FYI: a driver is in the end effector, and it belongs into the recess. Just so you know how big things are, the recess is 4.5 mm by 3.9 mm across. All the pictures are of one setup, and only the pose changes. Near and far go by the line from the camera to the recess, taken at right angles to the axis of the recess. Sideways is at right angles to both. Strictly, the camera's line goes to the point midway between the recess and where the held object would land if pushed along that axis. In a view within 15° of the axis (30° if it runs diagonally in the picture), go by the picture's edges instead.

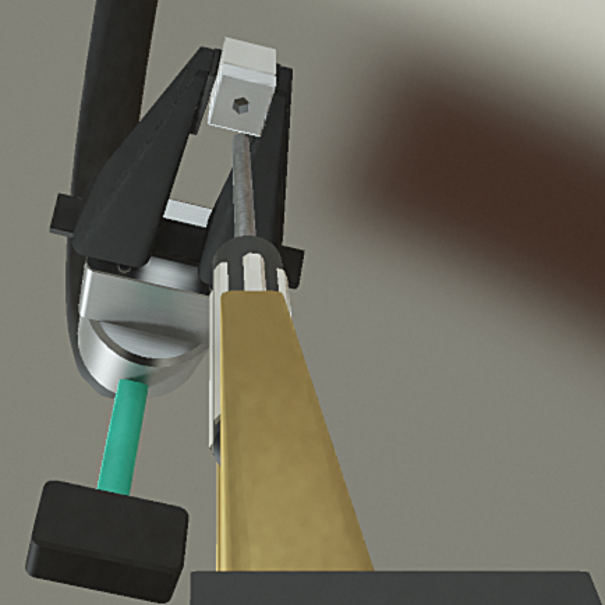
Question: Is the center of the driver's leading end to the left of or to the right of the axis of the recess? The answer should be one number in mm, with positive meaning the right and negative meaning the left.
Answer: 0.2
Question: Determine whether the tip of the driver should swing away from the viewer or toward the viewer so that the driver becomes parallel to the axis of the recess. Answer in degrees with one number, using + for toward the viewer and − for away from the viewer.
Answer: 1.3
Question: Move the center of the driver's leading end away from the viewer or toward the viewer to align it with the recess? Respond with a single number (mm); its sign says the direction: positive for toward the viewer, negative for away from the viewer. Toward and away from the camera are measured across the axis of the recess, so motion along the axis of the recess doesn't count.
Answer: -1.2
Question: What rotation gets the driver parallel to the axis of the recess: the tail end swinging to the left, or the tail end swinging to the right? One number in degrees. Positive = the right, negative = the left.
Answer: -2.7

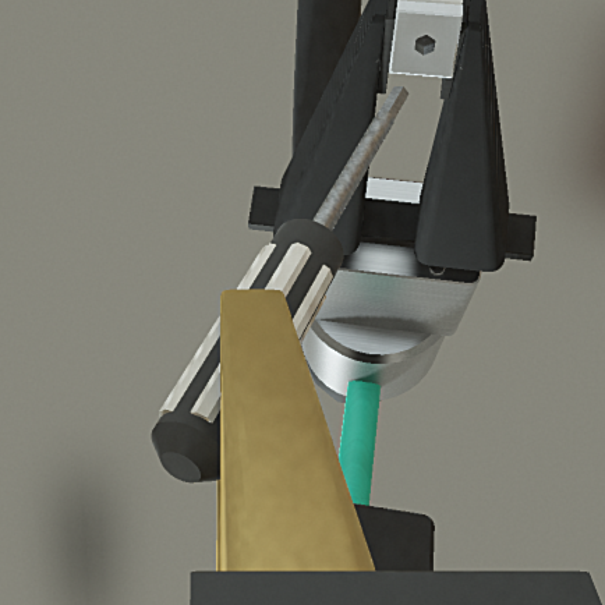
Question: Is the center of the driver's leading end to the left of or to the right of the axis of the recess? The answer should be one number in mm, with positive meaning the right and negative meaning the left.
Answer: -4.2
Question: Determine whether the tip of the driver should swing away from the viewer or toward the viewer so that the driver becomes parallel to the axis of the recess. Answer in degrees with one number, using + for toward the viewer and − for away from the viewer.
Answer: -7.8
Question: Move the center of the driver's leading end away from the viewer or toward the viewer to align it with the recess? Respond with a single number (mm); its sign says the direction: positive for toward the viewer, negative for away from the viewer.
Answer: 7.4
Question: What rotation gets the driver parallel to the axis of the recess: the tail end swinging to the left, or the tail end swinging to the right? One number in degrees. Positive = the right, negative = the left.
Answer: 14.5

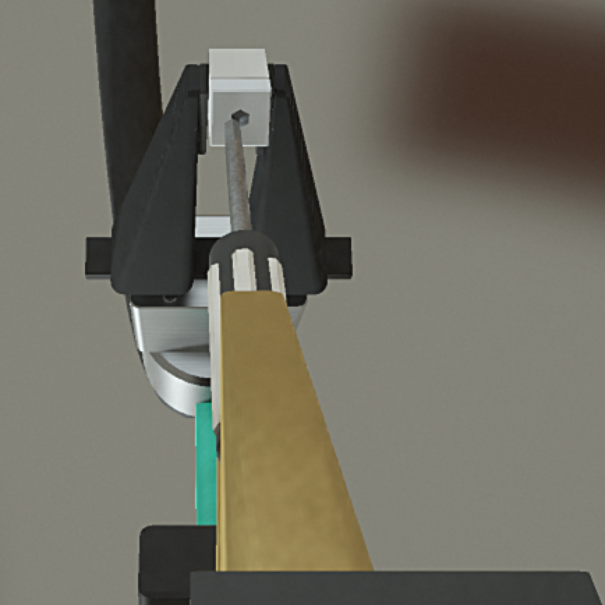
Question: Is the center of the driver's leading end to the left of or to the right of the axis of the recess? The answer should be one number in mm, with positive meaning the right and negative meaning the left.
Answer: -1.9
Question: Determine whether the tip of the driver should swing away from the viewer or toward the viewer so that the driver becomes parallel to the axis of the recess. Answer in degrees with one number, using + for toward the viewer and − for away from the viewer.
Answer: 0.0
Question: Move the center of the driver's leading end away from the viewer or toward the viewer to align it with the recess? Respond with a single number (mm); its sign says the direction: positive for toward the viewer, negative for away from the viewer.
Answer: -0.2
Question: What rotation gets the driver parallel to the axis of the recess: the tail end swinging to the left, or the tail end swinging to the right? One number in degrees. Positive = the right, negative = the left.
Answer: 0.0

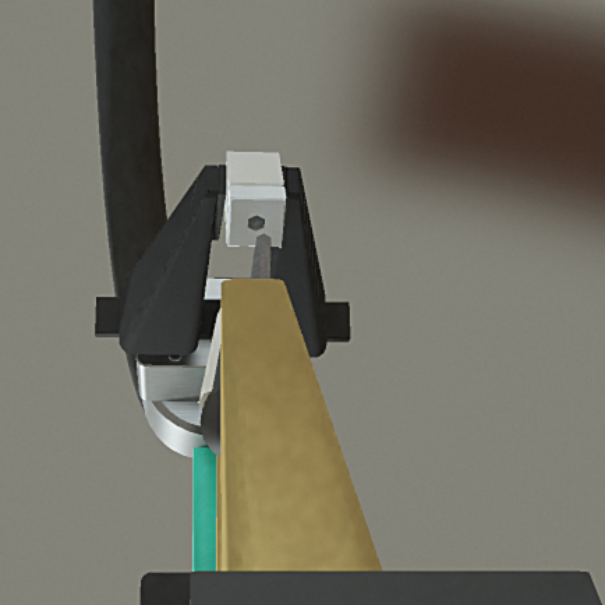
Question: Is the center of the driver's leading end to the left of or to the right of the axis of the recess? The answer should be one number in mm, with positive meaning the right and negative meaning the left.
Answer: 1.3
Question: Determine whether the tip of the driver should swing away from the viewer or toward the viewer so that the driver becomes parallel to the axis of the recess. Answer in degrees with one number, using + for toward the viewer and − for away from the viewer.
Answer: 18.9
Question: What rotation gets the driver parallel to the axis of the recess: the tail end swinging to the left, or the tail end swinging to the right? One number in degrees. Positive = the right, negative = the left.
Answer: 3.3

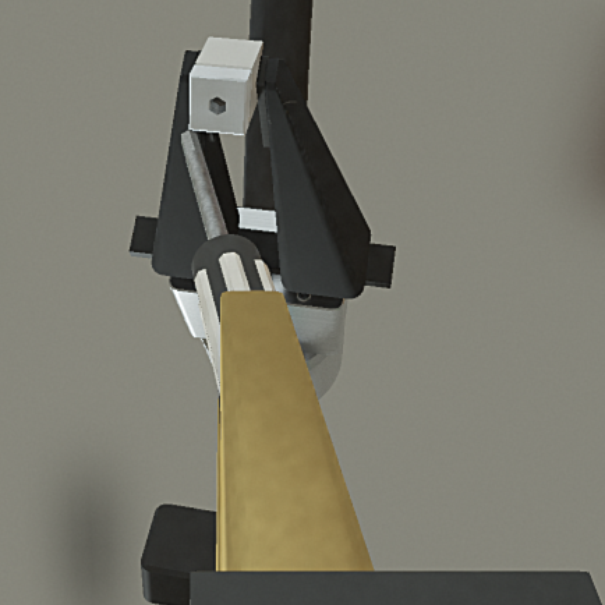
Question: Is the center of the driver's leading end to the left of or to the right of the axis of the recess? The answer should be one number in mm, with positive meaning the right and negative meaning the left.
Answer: -2.9
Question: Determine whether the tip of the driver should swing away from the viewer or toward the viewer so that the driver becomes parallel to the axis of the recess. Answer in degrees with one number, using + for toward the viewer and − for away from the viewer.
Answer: 8.9
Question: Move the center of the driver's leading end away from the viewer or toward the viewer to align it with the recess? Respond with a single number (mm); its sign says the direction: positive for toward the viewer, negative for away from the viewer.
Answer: 3.8
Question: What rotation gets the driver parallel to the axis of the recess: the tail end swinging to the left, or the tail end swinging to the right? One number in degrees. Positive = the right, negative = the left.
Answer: -17.6

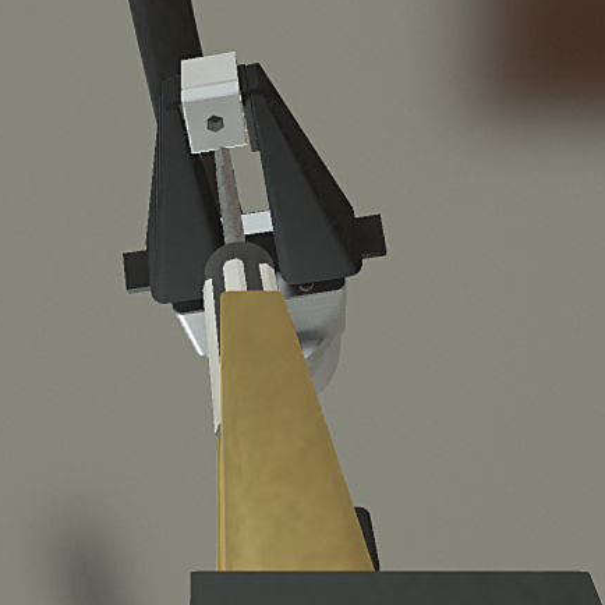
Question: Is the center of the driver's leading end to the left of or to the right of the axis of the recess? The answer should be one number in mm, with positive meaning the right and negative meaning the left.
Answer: 1.2
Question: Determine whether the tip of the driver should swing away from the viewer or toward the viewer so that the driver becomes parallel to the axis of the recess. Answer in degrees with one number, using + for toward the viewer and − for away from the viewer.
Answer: 4.2
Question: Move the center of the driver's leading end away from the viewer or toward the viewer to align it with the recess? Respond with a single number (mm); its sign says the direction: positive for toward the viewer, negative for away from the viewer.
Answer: 2.4
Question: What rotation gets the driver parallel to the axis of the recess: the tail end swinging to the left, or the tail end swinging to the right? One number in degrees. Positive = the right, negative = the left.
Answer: -1.8

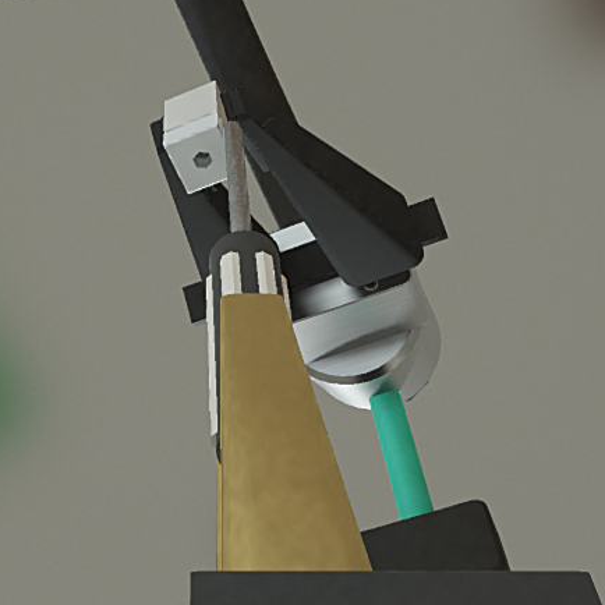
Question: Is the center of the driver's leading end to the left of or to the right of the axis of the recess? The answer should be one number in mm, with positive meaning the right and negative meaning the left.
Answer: 7.0
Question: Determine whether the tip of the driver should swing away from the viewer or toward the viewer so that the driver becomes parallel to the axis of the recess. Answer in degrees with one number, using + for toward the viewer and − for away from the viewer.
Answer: 0.2
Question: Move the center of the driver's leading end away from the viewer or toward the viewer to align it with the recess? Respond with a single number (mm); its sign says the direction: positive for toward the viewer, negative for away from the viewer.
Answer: -7.6
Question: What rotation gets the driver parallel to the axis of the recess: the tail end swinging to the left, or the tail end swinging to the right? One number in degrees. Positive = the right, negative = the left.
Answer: 0.1
